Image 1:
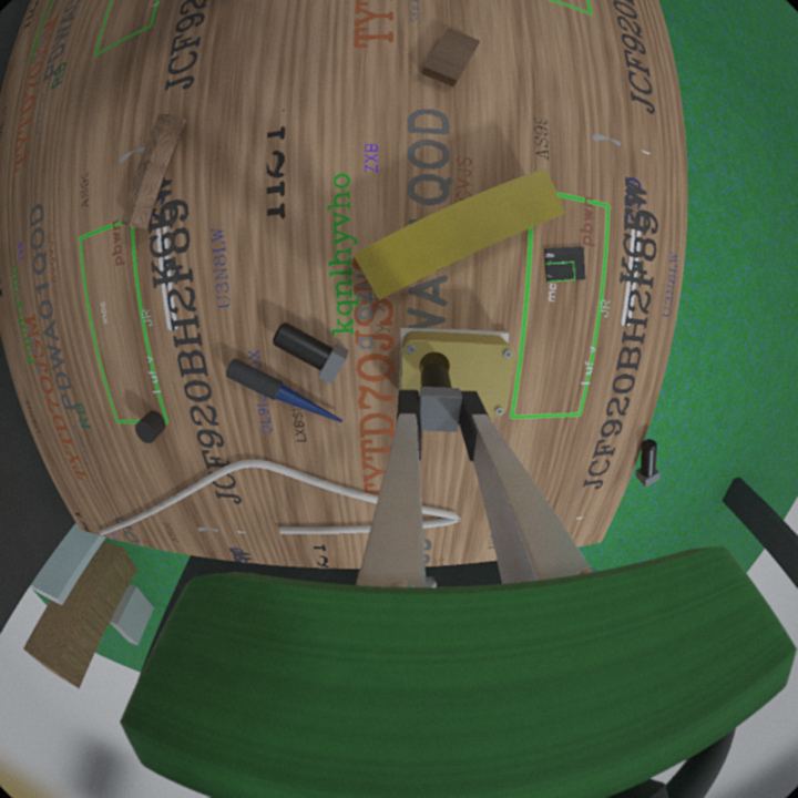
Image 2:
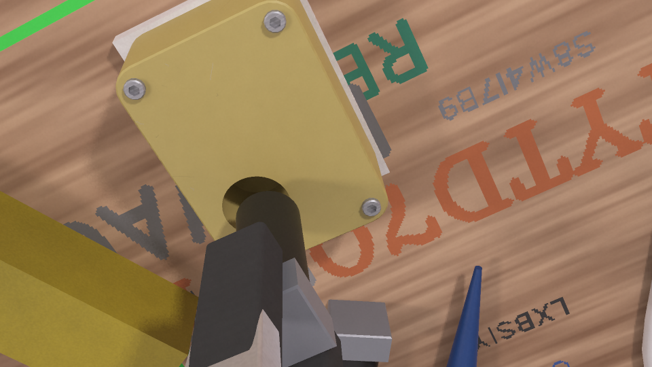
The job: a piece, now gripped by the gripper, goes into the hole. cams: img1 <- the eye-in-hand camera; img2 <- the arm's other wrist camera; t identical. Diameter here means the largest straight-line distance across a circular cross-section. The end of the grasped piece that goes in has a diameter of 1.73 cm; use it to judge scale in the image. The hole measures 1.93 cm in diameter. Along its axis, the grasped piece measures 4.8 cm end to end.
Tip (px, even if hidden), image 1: (434, 375)
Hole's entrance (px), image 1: (434, 366)
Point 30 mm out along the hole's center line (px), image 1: (437, 385)
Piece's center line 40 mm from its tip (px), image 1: (438, 406)
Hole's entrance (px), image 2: (256, 206)
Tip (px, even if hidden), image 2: (267, 214)
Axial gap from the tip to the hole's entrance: 6.7 mm
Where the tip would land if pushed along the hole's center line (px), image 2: (267, 201)
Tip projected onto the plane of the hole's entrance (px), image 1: (434, 371)
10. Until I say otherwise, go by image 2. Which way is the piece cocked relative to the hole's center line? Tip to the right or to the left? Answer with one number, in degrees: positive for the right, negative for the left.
-1.8
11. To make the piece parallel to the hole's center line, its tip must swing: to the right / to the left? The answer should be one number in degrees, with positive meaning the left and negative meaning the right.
-1.8
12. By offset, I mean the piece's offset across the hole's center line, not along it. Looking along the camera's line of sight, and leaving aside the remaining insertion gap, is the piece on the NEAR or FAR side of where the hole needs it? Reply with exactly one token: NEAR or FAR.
NEAR
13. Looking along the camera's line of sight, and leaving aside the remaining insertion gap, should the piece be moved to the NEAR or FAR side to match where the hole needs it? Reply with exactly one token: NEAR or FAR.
FAR
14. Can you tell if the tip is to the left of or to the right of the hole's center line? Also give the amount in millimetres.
Right, 3.0 mm
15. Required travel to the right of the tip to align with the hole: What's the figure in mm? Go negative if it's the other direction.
-3.0
